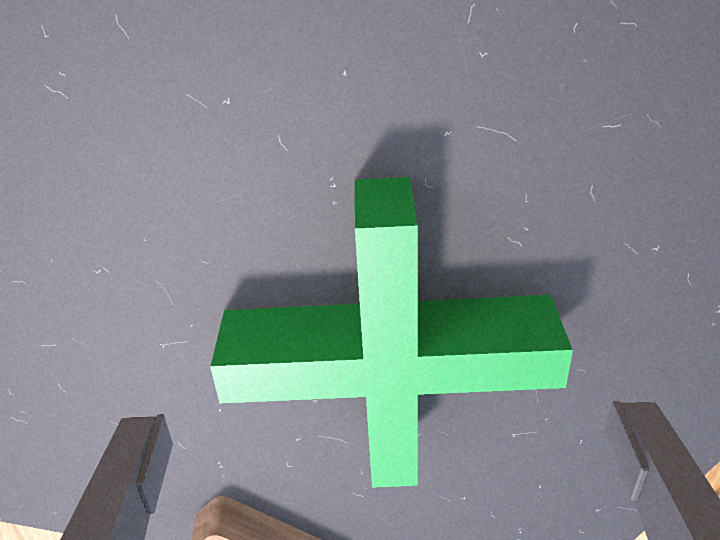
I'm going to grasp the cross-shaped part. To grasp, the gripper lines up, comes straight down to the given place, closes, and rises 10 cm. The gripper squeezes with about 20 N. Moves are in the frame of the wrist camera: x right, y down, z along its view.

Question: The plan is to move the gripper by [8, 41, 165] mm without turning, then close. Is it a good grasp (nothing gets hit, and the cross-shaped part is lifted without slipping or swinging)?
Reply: Yes.
